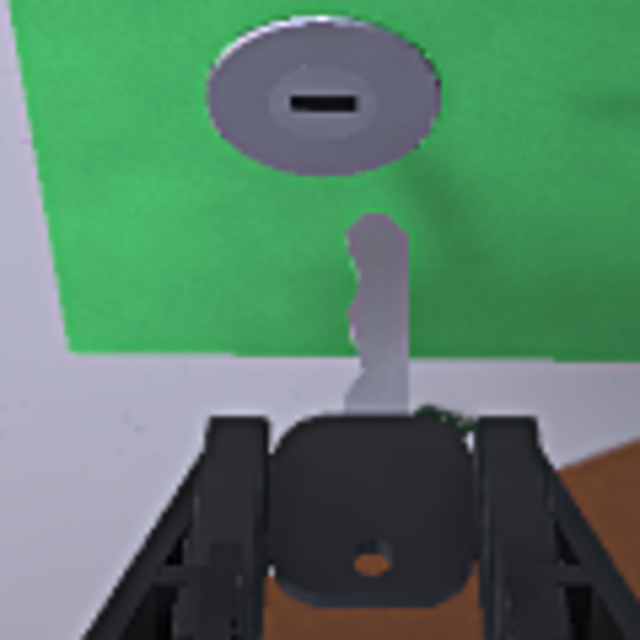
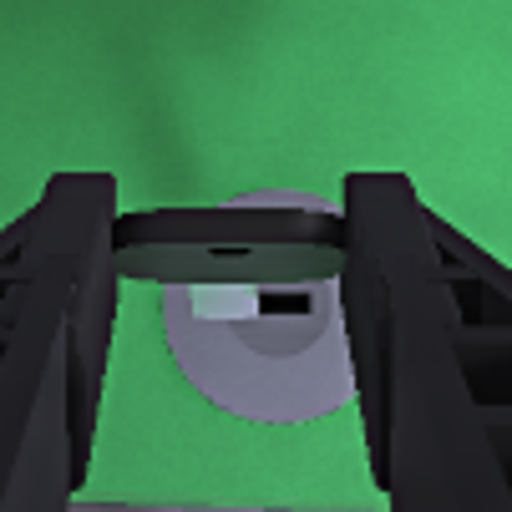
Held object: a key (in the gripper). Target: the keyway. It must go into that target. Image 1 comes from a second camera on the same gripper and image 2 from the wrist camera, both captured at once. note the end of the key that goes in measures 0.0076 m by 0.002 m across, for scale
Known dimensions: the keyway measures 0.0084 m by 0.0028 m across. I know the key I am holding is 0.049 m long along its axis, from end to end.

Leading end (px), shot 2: (226, 310)
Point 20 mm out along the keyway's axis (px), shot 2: (283, 279)
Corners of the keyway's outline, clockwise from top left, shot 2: (245, 290), (312, 292), (311, 315), (244, 313)
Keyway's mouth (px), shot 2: (278, 303)
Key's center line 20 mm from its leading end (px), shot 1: (373, 361)
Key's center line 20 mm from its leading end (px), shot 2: (227, 281)
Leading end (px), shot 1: (374, 218)
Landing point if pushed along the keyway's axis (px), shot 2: (226, 333)
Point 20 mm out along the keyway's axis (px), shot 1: (320, 226)
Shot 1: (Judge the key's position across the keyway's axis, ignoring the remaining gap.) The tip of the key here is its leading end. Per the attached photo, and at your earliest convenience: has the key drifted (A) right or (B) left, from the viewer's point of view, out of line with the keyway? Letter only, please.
A
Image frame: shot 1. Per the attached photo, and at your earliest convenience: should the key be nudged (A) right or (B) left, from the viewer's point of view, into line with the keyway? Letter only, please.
B
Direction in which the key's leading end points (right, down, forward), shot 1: [0.01, -0.79, 0.62]
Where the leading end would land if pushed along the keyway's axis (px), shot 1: (374, 82)
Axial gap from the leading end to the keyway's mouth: 22 mm
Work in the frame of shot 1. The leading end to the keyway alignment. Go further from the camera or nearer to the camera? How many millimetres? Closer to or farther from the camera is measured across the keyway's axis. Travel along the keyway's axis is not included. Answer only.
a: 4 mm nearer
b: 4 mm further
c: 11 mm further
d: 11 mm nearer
b
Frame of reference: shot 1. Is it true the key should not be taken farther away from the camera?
No
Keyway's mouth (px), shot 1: (322, 103)
